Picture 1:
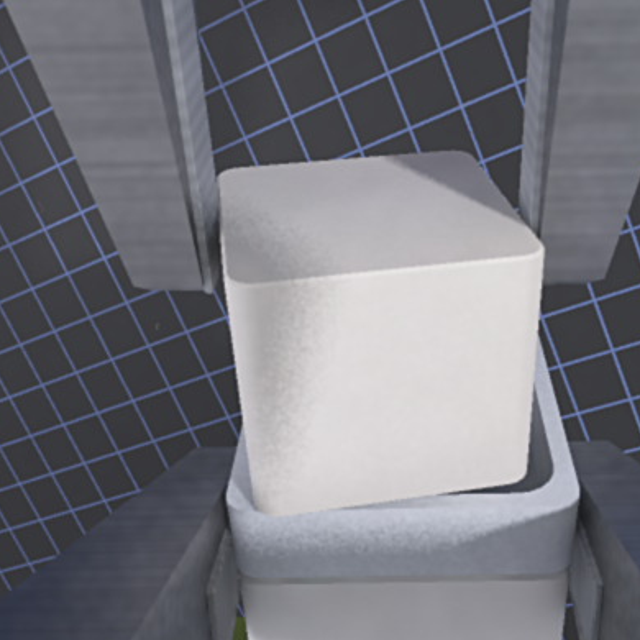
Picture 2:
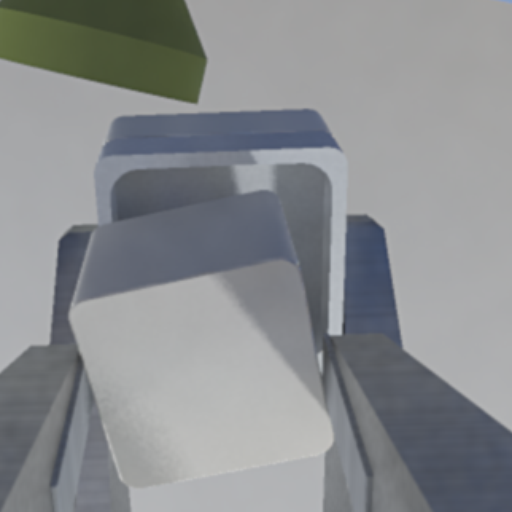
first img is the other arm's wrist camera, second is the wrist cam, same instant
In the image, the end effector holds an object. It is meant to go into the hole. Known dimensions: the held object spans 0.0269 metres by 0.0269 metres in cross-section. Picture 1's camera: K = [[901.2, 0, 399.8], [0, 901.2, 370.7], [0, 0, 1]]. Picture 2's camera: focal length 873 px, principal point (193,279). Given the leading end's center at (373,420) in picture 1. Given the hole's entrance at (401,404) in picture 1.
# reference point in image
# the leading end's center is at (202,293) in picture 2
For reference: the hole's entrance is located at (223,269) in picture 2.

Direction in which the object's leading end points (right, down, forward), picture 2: [0.00, -0.40, 0.91]

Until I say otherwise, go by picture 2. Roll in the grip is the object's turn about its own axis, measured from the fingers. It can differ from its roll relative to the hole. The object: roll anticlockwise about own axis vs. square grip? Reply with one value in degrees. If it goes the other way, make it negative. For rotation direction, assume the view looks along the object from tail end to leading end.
11
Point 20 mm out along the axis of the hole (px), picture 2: (228,335)

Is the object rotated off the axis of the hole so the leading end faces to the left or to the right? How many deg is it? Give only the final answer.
0 deg
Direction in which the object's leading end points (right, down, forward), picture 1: [0.01, 0.84, 0.54]
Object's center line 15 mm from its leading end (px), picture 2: (204,343)
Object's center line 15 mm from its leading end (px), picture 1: (369,297)

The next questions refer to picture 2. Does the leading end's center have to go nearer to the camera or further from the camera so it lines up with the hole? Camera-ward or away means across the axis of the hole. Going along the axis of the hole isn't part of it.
Nearer

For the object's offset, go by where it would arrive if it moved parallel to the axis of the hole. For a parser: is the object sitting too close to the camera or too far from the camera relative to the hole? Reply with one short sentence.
It is too far from the camera.
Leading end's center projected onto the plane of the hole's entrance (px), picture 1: (373,423)

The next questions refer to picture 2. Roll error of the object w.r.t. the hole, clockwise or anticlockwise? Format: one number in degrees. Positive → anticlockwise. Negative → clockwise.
11

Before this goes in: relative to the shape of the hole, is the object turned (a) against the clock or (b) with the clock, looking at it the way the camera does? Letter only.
a
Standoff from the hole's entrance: 0.4 mm
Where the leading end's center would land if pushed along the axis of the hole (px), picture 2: (202,292)
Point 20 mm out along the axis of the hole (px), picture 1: (398,239)

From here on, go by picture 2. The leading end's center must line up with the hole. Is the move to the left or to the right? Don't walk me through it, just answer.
Right
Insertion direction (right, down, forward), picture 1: [0.01, 0.84, 0.54]
